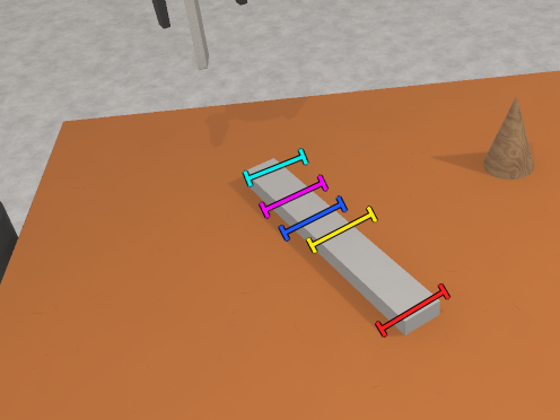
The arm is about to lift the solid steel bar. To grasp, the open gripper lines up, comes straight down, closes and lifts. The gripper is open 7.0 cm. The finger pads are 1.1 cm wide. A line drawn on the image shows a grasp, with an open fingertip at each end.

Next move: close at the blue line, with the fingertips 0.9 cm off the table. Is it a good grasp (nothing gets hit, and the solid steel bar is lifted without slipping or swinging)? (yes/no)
no
